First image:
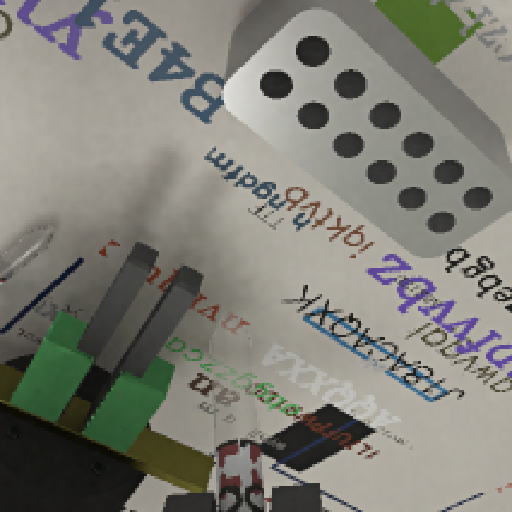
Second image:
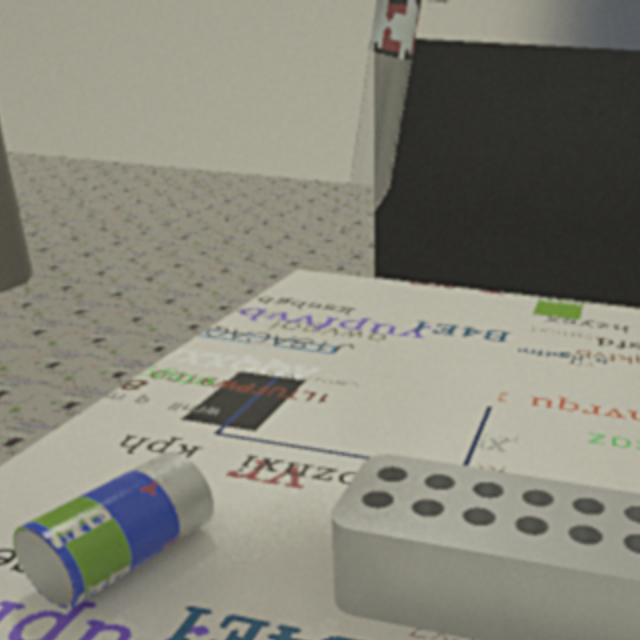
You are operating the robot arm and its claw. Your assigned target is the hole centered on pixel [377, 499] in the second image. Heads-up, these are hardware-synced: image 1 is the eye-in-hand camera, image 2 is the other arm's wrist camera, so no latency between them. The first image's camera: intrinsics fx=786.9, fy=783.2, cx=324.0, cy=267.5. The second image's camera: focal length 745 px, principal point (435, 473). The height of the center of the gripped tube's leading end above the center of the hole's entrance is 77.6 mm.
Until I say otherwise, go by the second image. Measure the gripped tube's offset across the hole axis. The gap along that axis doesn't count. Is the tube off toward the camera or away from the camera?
toward the camera
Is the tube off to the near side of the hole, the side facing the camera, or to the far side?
near
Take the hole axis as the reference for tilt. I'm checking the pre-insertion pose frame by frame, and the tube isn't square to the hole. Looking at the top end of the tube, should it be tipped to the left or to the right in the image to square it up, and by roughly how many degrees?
To the left, about 9°
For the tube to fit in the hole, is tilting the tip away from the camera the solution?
No
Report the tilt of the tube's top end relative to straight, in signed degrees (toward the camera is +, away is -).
+3°
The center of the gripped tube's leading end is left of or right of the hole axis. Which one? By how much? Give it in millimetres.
left, 3.5 mm
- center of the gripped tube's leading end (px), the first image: (228, 312)
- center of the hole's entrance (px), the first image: (276, 84)
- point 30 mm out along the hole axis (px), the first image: (272, 150)
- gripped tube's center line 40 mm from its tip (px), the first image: (240, 493)
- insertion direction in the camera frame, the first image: [-0.01, -0.70, 0.71]
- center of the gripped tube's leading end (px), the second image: (363, 218)
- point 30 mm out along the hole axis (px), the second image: (378, 401)
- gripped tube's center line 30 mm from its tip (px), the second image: (389, 62)
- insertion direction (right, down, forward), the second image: [-0.05, 0.86, 0.51]
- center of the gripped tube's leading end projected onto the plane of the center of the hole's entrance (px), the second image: (365, 519)
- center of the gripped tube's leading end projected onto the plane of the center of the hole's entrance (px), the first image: (250, 106)
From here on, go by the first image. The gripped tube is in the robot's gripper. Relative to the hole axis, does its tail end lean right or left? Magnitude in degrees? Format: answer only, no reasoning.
right, 8°
